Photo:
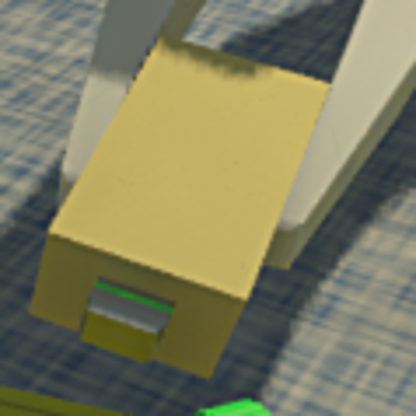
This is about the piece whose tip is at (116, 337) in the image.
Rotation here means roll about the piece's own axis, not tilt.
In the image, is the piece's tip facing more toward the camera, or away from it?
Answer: toward

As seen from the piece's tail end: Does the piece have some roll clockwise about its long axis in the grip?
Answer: no

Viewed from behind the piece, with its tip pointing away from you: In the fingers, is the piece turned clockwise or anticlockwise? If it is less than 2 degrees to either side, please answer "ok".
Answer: anticlockwise

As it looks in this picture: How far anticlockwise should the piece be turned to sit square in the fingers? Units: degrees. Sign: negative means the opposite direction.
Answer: 6.8
